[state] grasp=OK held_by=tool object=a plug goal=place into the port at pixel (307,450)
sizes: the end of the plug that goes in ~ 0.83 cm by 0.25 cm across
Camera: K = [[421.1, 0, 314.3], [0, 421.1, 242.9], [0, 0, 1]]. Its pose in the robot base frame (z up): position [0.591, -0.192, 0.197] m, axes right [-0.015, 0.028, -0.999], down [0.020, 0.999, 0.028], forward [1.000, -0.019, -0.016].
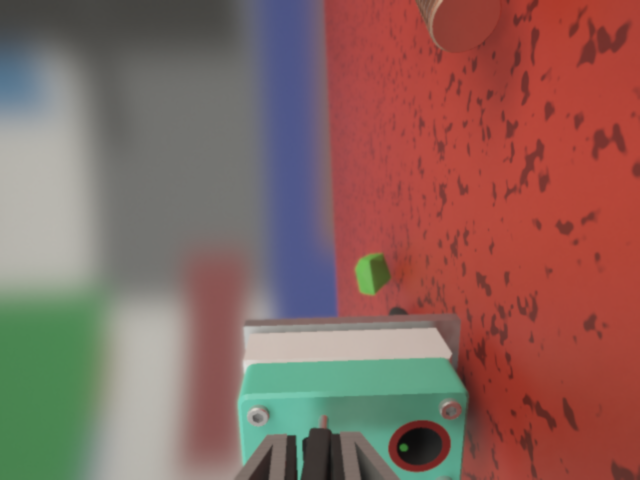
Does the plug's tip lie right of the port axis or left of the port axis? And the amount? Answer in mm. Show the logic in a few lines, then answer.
Tip at (324, 428), port at (307, 450)
Gap along the axis ≈ 6.3 mm
Pushed straight in, it lands at (323, 411)
Its miss has a component of 16.5 px right
Scale that way ≈ 3.71 px/mm
Offset = 16.5 / 3.71 = 4.4 mm
=> 4.4 mm right
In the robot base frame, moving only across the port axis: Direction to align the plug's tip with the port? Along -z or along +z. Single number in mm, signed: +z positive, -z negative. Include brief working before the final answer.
Move right ≈ -4.4 mm, along [0.00, -0.01, -1.00]
Move farther from the camera ≈ 12.3 mm, along [0.30, 0.96, -0.01]
z: -4.4 × -1.0 + 12.3 × -0.01 = 4.3 mm
=> 4.3
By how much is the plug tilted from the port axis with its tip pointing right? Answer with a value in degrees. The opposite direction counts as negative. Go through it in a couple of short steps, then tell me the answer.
Tip at (324, 428)
10 mm back along its center line: (319, 458)
If it were straight, that would be at (326, 458)
The difference has a component of 6.2 px left
At about 4.38 px/mm, that's 6.2 / 4.38 = 1.4 mm
Its rear end leans asin(1.4 / 10) = 8° that way, so its tip points right
=> 8
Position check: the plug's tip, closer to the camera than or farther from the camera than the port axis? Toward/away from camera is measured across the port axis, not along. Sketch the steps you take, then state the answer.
Tip at (324, 428), port at (307, 450)
Gap along the axis ≈ 6.3 mm
Pushed straight in, it lands at (323, 411)
Its miss has a component of 38.2 px closer to the camera
Scale that way ≈ 3.11 px/mm
Offset = 38.2 / 3.11 = 12.3 mm
=> Closer
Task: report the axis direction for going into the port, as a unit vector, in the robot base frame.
[0.96, -0.30, 0.00]
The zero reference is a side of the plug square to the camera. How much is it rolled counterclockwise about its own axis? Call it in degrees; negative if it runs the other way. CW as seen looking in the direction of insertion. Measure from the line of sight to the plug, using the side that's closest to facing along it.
8
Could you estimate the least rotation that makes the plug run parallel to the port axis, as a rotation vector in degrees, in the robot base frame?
[-2, -8, 0]
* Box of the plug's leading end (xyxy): [319, 414, 329, 441]
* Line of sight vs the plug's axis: 40°
